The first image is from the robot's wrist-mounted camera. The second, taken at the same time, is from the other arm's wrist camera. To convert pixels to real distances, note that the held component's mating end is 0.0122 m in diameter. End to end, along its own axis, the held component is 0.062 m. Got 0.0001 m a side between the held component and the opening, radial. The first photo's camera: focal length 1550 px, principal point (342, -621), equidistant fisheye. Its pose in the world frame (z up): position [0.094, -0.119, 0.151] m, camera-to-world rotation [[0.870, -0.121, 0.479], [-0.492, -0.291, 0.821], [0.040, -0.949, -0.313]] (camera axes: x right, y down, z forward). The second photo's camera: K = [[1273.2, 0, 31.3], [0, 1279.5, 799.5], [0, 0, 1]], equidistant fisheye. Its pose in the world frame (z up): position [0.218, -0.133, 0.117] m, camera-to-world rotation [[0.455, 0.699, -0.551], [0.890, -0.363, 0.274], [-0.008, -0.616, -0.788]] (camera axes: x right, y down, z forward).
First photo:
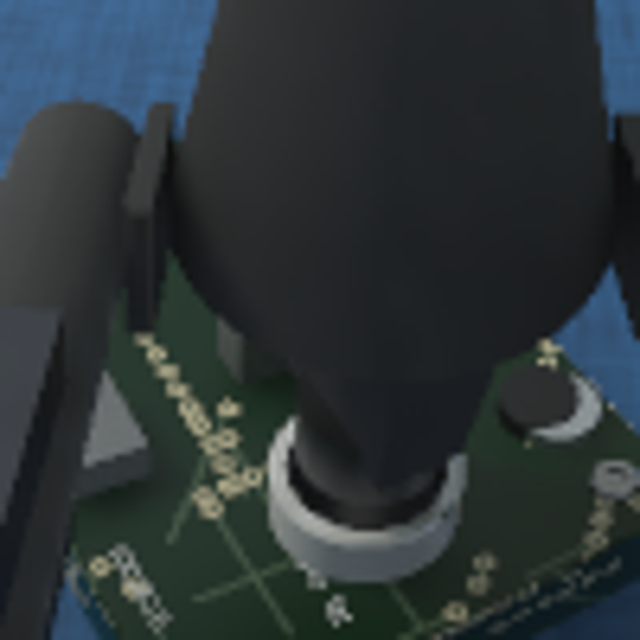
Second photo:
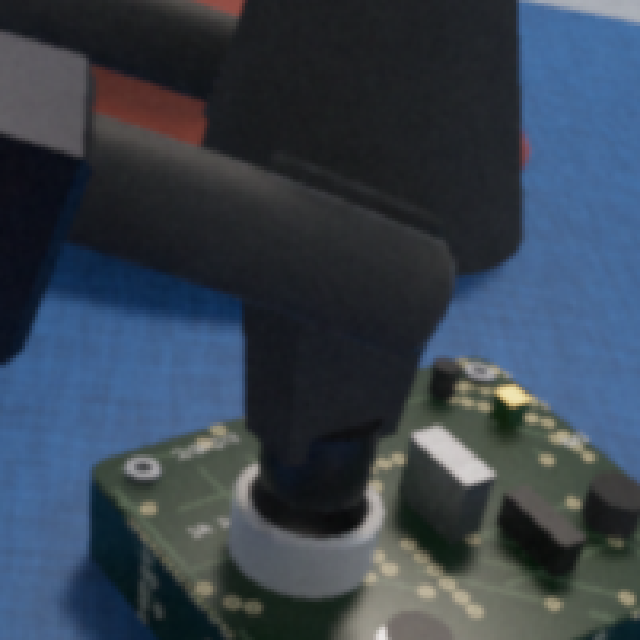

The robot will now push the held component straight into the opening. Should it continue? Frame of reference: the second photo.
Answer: Yes. It's lined up and straight, so guide it straight in.
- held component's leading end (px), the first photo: (369, 449)
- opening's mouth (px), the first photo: (367, 466)
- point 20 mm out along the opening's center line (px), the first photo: (380, 334)
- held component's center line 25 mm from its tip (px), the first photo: (386, 272)
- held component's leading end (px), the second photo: (313, 477)
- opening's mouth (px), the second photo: (309, 498)
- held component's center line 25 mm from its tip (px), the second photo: (346, 271)
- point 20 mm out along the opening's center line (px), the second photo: (336, 341)
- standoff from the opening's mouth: 2.9 mm
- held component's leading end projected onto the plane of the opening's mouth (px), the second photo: (309, 498)
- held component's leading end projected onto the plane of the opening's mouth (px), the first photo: (367, 466)

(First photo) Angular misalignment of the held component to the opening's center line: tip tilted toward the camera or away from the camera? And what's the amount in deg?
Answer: 0°

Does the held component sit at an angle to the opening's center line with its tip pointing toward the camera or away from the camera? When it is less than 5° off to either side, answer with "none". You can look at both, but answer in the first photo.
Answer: none
